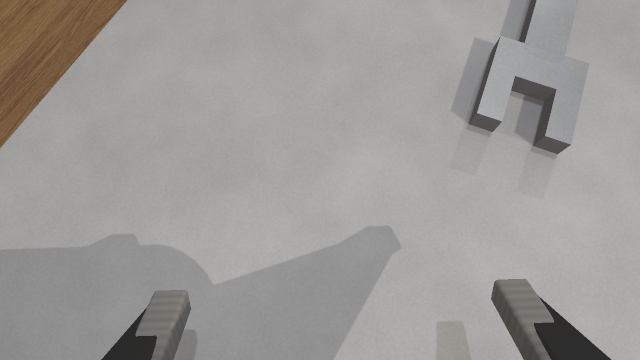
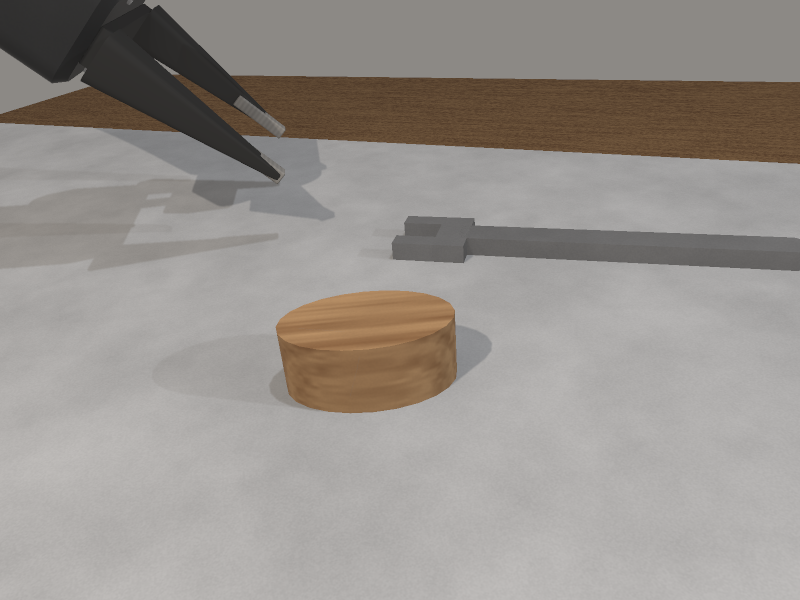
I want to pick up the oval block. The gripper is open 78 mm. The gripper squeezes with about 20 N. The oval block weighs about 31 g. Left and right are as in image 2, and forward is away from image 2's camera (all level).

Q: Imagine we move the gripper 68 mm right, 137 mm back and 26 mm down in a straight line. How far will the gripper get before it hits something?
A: About 120 mm
